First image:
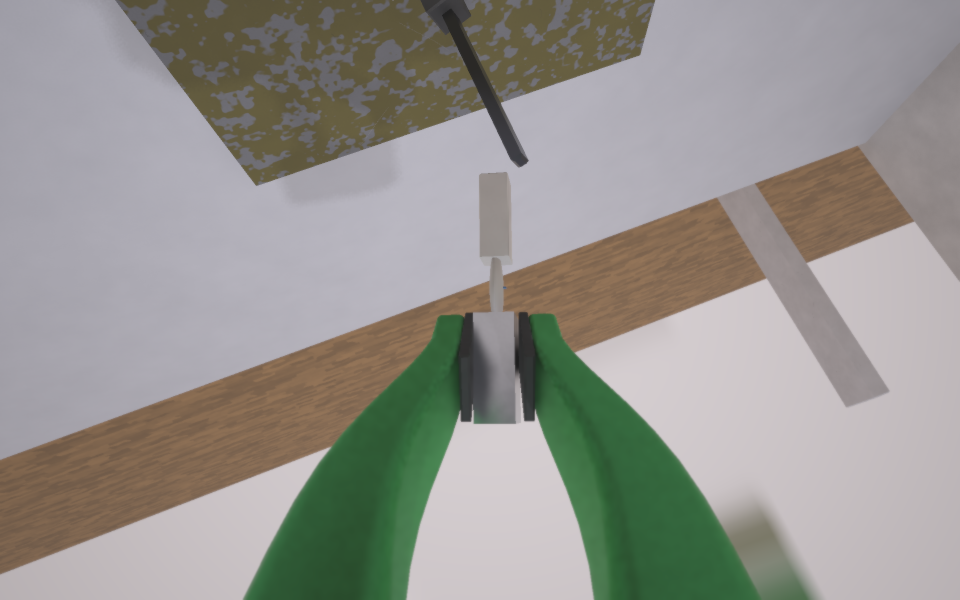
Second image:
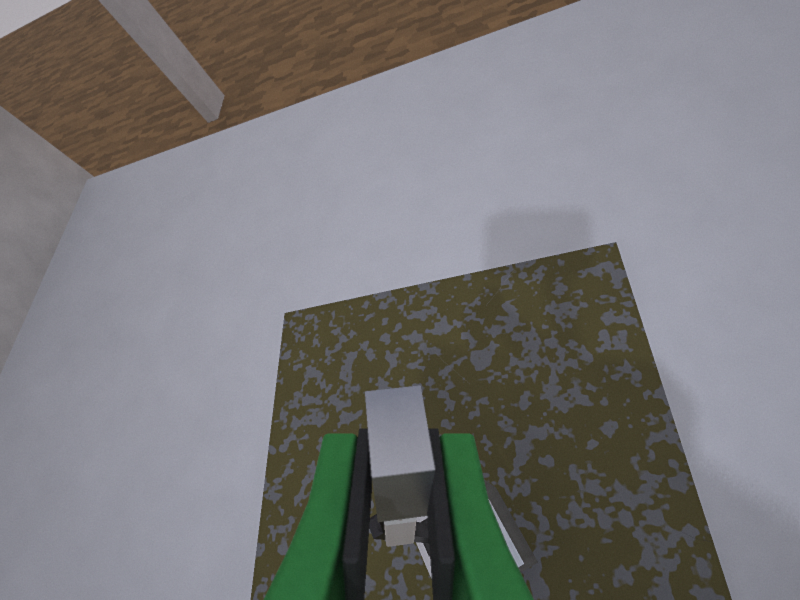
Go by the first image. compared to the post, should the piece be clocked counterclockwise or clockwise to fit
counterclockwise
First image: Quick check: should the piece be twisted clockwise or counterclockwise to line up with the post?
counterclockwise
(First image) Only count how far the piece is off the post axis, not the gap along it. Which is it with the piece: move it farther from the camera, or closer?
Move it farther from the camera, 2 mm.
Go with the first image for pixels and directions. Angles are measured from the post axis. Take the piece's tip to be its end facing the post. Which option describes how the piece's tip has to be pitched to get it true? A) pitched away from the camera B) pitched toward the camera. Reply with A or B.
A
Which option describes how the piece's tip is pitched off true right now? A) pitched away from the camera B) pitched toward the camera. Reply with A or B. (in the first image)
B
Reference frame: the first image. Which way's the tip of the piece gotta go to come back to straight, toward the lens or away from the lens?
Away
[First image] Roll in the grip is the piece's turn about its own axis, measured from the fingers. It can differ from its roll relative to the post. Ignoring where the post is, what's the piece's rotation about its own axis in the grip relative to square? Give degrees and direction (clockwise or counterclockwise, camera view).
7° counterclockwise
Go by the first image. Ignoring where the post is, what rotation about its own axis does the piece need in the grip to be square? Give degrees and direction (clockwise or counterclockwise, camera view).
7° clockwise
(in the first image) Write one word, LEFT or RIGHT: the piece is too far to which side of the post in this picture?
LEFT
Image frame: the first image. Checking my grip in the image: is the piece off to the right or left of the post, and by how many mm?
Left, 8 mm
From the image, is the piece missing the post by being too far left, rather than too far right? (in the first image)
Yes
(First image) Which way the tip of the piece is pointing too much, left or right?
It points too much to the right.
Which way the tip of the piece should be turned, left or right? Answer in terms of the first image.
It should be turned to the left.
